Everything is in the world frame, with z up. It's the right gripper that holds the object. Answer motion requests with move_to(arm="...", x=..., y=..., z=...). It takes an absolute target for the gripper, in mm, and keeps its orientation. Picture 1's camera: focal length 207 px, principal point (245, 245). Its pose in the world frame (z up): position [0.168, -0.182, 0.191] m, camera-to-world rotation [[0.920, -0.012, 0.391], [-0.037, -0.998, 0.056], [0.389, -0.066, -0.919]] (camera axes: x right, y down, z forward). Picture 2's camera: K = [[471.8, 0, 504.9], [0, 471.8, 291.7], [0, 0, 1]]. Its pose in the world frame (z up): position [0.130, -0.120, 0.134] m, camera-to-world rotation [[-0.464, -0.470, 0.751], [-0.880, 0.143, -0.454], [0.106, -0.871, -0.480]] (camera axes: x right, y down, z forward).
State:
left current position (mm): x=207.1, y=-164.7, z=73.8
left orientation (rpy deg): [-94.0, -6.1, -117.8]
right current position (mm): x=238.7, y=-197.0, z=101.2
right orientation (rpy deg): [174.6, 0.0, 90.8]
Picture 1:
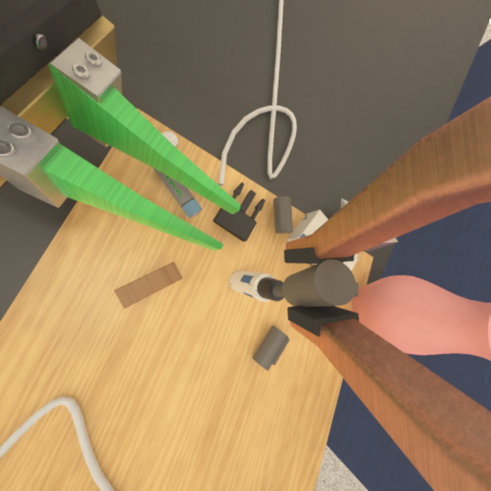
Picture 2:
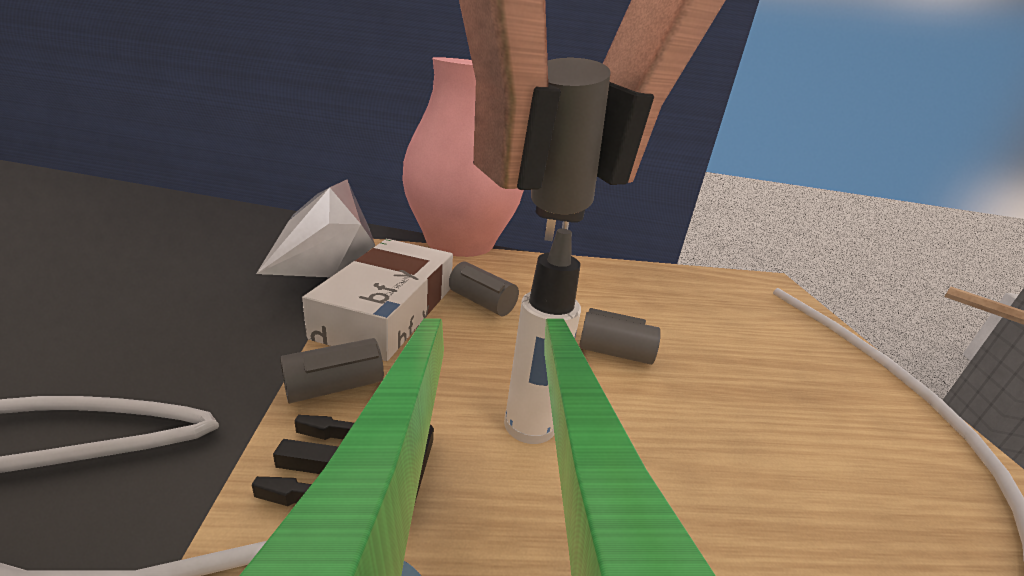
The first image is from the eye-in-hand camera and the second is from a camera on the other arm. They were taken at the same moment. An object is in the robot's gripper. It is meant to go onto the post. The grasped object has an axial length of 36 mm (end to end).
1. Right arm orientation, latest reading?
[174.6, 0.0, 90.8]
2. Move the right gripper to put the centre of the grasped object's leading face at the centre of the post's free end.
move_to(arm="right", x=239.0, y=-200.3, z=89.8)
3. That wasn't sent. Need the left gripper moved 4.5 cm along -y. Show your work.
Now at x=207.1, y=-164.7, z=73.8
Move by x=0.0, y=-45.0, z=0.0
x: 207.1 + 0.0 = 207.1
y: -164.7 - 45.0 = -209.7
z: 73.8 + 0.0 = 73.8
So: move_to(arm="left", x=207.1, y=-209.7, z=73.8)
